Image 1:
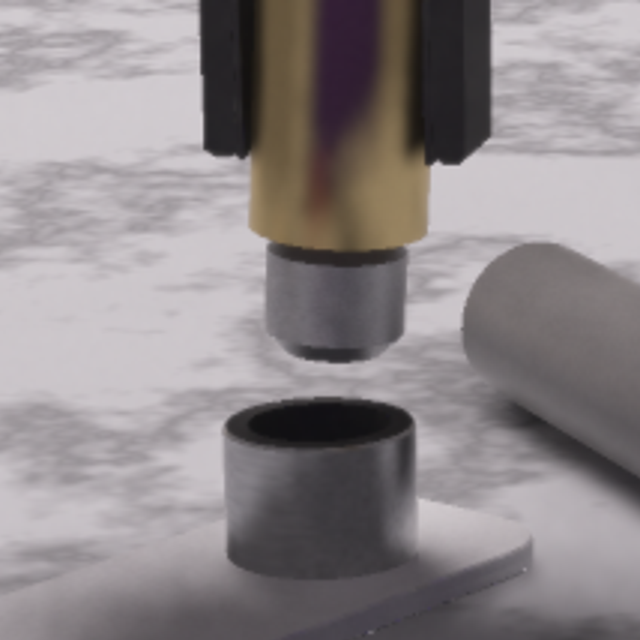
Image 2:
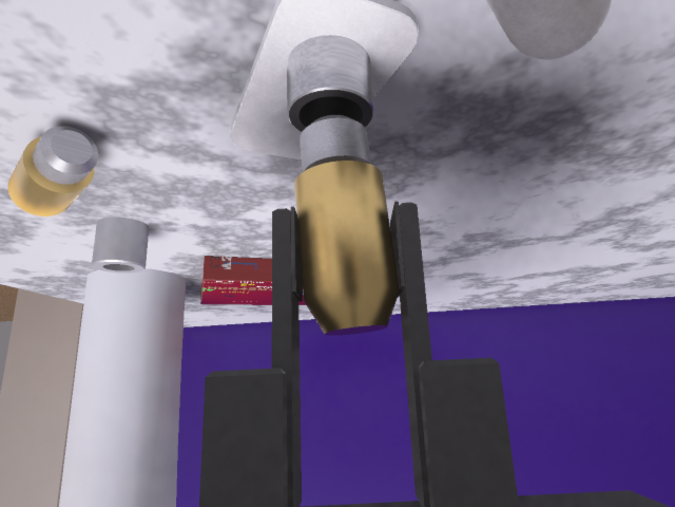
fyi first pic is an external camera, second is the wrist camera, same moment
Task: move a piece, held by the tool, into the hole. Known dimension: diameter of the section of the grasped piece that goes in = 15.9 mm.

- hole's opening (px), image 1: (318,422)
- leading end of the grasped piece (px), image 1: (333,349)
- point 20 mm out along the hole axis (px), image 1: (313,247)
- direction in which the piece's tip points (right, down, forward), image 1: [-0.04, 0.92, 0.39]
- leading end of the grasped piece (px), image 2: (332,128)
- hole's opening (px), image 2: (331,116)
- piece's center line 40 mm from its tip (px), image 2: (351,294)
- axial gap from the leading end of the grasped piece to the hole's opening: 7.0 mm
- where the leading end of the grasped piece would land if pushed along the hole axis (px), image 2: (331,103)
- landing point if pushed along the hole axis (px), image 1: (335,410)

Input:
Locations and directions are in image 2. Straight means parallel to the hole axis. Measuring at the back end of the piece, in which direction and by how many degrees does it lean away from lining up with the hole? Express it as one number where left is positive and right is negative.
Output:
-4°

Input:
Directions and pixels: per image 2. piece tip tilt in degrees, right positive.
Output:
-4

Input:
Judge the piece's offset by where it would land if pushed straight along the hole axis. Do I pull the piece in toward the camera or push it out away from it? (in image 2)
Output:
Push it out away from the camera, 5.4 mm.

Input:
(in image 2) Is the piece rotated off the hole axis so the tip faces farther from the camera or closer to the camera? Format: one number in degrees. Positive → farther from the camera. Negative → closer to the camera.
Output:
0

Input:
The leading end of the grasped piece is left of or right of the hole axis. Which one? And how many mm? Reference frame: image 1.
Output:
right, 1.9 mm

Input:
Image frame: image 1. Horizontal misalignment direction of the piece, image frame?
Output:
right
